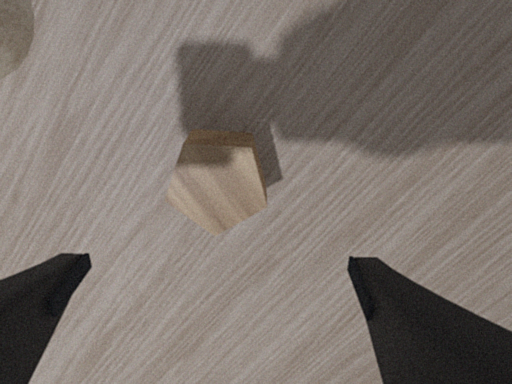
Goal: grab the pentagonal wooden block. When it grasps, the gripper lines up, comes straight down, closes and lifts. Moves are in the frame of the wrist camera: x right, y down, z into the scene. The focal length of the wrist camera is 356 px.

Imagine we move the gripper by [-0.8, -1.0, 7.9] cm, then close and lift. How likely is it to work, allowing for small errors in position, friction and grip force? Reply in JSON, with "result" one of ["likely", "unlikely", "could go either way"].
{"result": "unlikely"}

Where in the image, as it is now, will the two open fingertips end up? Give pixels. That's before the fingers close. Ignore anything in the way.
[148, 210] and [291, 211]
